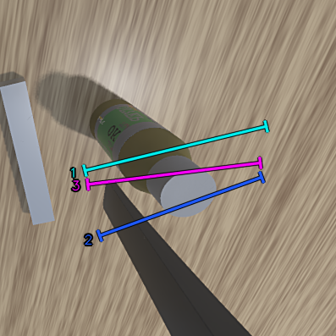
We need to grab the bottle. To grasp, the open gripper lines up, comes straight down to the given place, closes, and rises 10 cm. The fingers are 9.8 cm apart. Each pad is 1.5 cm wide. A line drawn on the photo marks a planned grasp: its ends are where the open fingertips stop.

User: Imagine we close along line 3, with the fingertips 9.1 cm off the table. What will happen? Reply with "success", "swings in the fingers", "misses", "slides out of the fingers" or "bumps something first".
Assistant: success
